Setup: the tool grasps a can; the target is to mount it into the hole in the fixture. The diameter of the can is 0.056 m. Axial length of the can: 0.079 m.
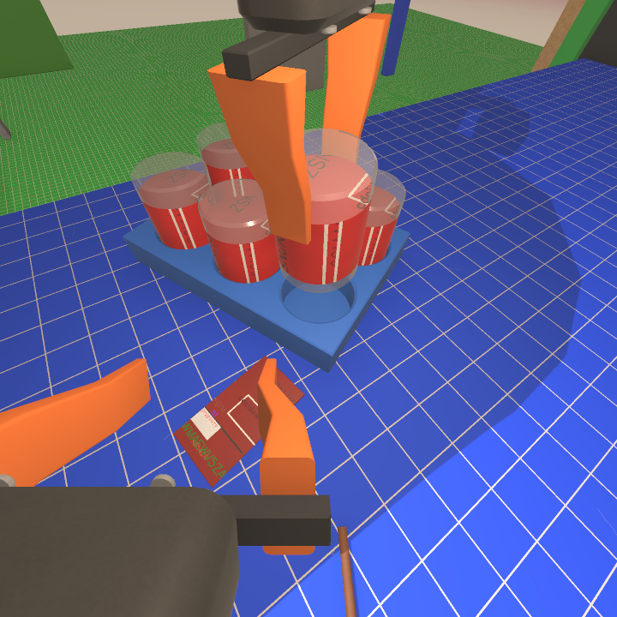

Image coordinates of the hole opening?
(318, 290)
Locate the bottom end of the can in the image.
(318, 261)
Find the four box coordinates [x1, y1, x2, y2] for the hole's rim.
[281, 263, 354, 321]
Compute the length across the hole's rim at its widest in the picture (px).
74
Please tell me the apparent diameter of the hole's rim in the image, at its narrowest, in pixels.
57
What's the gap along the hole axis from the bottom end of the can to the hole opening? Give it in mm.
25.3 mm
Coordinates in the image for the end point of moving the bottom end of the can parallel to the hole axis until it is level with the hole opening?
(316, 284)
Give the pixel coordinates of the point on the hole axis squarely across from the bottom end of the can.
(320, 267)
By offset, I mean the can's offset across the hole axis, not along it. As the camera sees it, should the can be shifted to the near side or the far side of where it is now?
the near side
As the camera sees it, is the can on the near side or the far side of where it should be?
the far side
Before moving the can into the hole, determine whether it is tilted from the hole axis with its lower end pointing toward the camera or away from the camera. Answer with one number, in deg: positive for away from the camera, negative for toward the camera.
6
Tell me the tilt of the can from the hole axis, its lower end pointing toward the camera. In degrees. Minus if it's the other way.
-6
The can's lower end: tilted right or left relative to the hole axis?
Right
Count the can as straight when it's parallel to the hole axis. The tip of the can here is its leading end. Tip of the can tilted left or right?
Right
